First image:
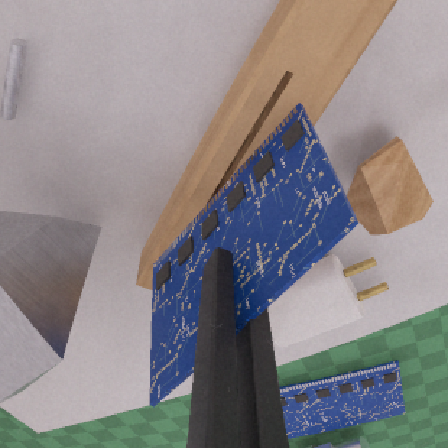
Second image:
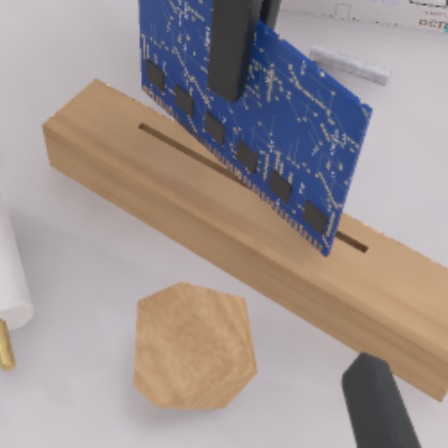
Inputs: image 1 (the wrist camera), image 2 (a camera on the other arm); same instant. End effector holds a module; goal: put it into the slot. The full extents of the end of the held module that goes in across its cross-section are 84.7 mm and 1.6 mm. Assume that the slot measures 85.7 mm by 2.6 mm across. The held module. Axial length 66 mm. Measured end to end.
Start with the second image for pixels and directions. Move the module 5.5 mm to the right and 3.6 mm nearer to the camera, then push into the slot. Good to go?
No. Swing the module's rear end 4.4° further from the camera, pivoting on its leading end. Turn it 12.1° anticlockwise, as seen from its rear end. Then make that move, and push it straight in.

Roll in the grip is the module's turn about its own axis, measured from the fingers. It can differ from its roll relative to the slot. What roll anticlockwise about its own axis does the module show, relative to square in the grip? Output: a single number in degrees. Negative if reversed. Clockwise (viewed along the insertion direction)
-12.0

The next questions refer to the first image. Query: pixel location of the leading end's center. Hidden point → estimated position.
[221, 190]

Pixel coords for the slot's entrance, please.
[229, 171]

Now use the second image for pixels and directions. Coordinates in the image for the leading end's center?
[229, 167]

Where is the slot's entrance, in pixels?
[246, 183]

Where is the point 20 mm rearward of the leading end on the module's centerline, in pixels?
[233, 126]

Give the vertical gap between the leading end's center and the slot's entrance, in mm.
3.4

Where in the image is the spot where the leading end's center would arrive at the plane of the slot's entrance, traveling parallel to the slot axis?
[229, 174]

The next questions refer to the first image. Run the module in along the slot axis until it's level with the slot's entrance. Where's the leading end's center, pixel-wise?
[221, 185]
